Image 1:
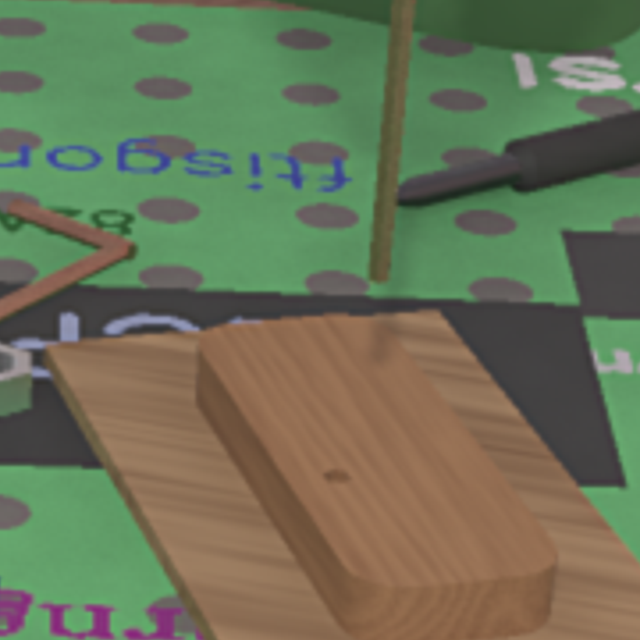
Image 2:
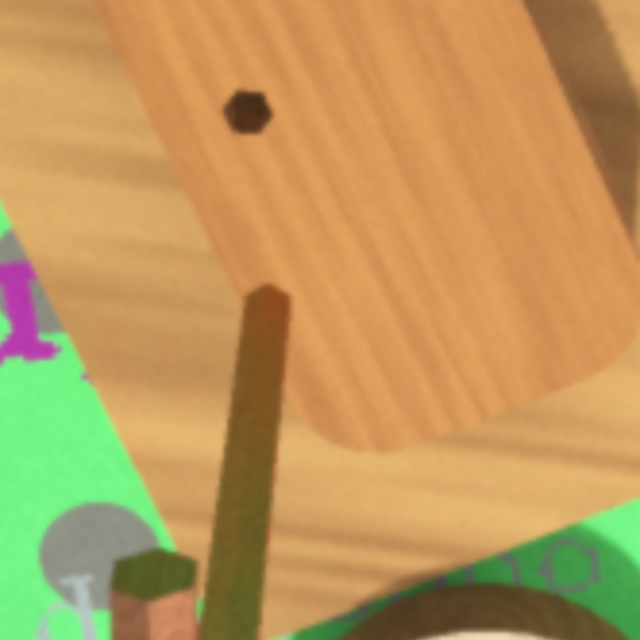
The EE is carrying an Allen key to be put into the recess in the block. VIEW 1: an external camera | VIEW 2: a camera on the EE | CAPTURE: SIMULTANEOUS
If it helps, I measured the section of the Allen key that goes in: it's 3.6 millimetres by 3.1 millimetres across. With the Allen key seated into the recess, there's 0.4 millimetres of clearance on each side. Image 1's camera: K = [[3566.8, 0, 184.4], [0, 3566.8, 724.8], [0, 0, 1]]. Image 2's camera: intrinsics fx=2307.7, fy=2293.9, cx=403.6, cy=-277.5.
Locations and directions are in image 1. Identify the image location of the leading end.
[378, 279]
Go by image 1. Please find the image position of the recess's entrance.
[336, 476]
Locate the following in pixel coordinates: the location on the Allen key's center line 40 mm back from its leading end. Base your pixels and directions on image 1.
[402, 17]
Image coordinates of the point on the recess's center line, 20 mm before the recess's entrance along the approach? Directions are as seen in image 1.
[347, 356]
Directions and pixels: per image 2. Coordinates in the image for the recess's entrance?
[247, 112]
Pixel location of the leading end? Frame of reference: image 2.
[268, 304]
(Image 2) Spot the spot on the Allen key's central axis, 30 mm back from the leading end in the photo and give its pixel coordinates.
[240, 544]
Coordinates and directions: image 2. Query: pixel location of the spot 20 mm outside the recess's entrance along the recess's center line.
[230, 212]
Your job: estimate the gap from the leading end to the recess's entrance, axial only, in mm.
33.4 mm
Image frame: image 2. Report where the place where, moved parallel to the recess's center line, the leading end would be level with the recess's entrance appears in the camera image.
[290, 123]
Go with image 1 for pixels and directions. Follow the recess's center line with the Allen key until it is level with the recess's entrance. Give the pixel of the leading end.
[360, 481]
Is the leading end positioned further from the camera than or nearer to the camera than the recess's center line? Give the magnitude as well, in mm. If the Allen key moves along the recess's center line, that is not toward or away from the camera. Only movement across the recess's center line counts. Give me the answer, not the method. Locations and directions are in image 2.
Further, 0.4 mm
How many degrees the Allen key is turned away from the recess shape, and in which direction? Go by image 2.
23.5° clockwise
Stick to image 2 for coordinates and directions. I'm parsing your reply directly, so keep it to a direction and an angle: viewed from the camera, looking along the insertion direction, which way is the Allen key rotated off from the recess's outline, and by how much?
clockwise 23.5°
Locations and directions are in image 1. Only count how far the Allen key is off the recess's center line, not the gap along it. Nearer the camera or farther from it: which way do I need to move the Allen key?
Farther from it.
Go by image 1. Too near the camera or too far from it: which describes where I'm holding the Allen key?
Too near the camera.
